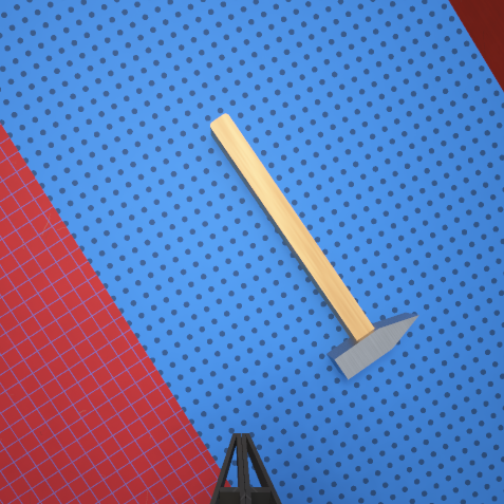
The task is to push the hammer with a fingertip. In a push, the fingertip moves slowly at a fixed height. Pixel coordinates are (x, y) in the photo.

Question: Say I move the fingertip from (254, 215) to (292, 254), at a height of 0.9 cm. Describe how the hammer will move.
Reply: It slides along with almost no turn.
